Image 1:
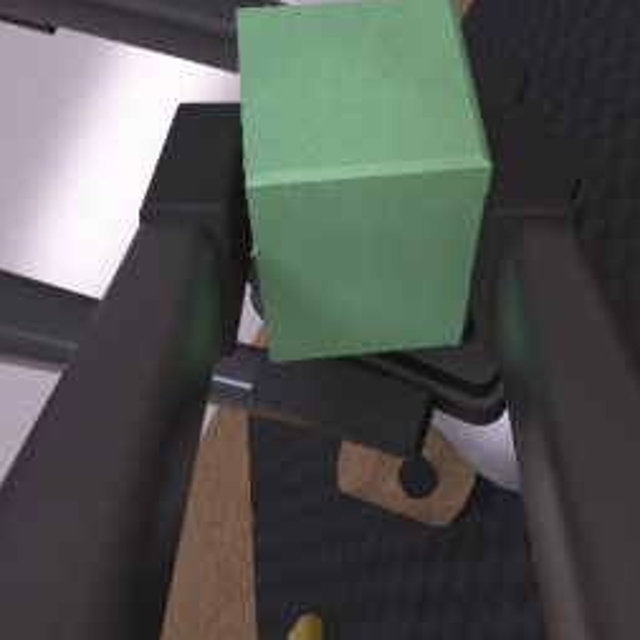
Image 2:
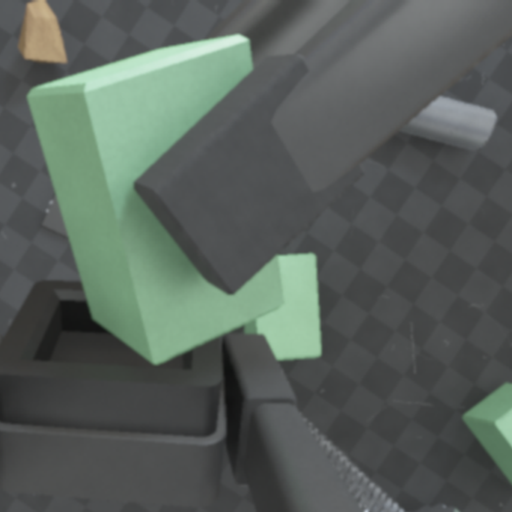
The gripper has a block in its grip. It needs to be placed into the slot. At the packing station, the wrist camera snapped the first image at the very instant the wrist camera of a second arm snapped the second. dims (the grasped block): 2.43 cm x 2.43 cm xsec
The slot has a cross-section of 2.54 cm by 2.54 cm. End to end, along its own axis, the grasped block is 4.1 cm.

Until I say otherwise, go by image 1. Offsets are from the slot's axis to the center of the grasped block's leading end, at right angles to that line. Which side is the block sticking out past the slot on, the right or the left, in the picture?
left
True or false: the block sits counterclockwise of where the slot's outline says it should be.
True.
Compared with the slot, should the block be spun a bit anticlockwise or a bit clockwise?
clockwise
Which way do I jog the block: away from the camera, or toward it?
away
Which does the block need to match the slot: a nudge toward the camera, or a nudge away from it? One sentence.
It needs a nudge away from the camera.
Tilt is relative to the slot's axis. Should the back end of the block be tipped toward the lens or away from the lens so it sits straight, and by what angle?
Toward the lens, 11°
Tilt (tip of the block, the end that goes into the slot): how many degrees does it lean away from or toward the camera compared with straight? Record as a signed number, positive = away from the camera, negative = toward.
-11°
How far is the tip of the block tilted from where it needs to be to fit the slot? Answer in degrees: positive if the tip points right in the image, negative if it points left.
-10°
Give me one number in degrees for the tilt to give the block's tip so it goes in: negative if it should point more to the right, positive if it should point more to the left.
-10°
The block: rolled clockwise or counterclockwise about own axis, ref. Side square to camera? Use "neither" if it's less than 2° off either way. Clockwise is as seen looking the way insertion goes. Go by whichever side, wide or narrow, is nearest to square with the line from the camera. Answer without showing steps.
Counterclockwise
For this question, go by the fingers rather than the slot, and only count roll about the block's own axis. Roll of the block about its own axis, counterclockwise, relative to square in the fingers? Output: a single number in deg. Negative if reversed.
+7
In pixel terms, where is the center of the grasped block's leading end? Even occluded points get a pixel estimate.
(356, 274)
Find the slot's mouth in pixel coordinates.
(416, 215)
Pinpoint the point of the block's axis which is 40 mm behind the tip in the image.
(357, 80)
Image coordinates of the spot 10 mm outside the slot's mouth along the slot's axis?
(411, 188)
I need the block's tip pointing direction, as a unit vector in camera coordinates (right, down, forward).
[-0.02, 0.59, 0.80]
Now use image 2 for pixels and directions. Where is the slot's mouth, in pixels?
(114, 324)
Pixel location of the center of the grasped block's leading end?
(183, 316)
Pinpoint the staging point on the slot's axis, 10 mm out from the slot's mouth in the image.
(114, 273)
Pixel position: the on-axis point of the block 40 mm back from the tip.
(128, 67)
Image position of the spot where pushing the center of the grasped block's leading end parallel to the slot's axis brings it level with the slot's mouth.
(182, 336)
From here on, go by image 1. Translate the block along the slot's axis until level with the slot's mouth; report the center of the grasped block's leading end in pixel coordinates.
(359, 283)
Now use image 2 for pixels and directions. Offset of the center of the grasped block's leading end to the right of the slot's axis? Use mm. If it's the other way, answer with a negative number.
+12
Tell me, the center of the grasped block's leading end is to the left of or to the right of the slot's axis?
Right
